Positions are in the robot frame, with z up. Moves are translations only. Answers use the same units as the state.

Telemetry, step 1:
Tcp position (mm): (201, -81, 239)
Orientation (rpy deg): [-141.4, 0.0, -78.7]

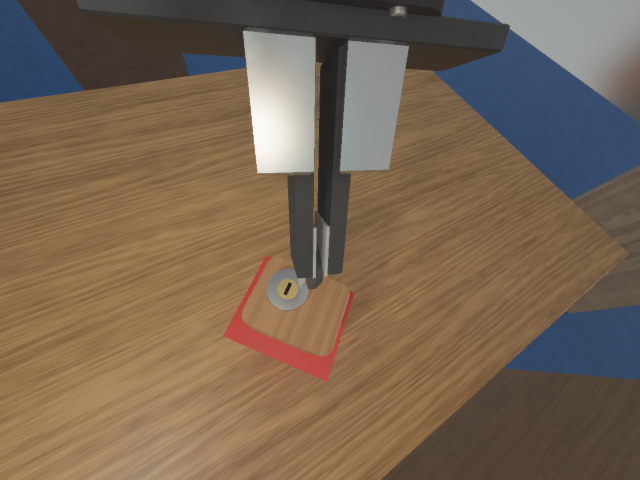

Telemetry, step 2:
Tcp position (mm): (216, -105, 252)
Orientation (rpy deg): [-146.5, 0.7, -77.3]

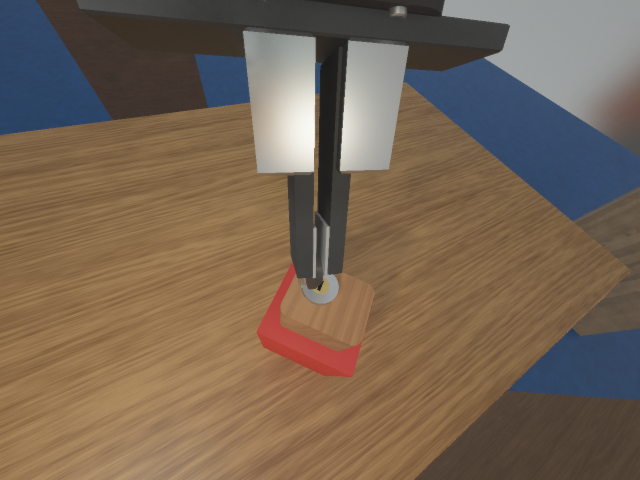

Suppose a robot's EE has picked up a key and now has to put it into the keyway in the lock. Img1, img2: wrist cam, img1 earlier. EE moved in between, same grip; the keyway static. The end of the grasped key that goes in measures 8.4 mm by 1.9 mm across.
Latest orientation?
[-146.5, 0.7, -77.3]

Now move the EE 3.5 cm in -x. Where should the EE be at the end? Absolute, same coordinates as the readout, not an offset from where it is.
(181, -105, 252)
